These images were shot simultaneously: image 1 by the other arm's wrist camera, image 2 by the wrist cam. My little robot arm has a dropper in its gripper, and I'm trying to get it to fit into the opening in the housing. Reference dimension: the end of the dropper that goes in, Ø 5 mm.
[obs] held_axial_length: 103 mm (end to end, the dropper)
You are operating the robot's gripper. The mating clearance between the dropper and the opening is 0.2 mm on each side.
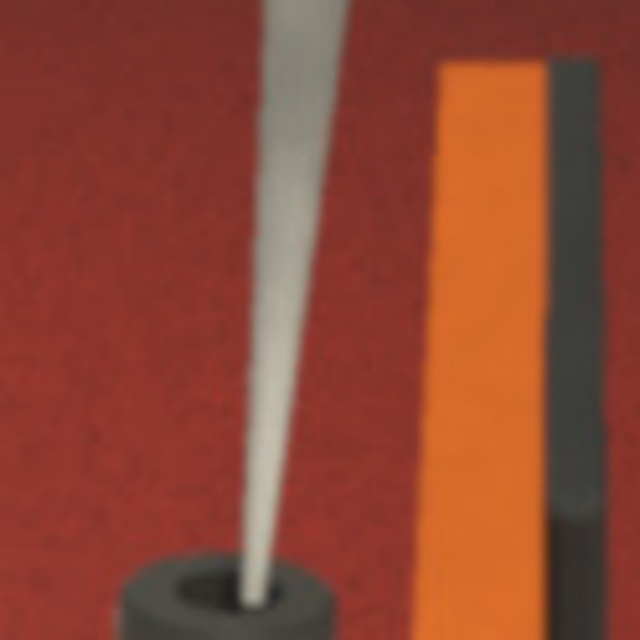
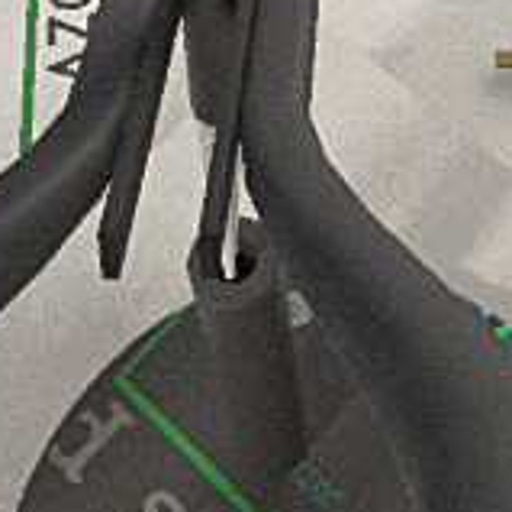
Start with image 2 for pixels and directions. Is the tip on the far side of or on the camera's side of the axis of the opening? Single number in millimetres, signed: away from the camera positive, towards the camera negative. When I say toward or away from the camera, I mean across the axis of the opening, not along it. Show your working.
Image 2: tip at [230, 275], opening at [233, 260]
Image 1: tip at [252, 600], opening at [228, 591]
Let g be the gap along the axis, d the offset away from image 2's camera, and s the offset to the right in image 2
s ≈ -0.8 mm
In image 2 it looks -1.4 mm out along the axis: 0.37 g + 0.93 d + 0.01 s = -1.4
In image 1 it looks -0.4 mm out along the axis: 0.92 g + 0.15 d + 0.37 s = -0.4
Solving: g = 0.1 mm, d = -1.6 mm
Answer: -1.6
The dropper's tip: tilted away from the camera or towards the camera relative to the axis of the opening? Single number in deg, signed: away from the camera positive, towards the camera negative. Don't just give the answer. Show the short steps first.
If it were straight, the dropper would be seen about 21° from end-on
It's seen about 21° from end-on
Its back end leans 21 - 21 = 0°
Answer: 0
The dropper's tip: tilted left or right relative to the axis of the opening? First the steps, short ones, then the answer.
Tip at [230, 275]
50 mm back along its center line: [215, 68]
If it were straight, that would be at [181, 67]
The difference has a component of 33.1 px right
At about 11.24 px/mm, that's 33.1 / 11.24 = 2.9 mm
Its back end leans asin(2.9 / 50) = 3° that way, so its tip points left
Answer: Left
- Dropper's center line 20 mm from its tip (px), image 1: [287, 215]
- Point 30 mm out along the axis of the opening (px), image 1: [255, 14]
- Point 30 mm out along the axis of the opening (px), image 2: [208, 147]
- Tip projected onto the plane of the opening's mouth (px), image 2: [230, 275]
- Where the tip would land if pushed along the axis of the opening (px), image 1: [252, 602]
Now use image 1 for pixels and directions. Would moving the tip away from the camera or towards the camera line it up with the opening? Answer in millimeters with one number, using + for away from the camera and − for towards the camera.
1.3
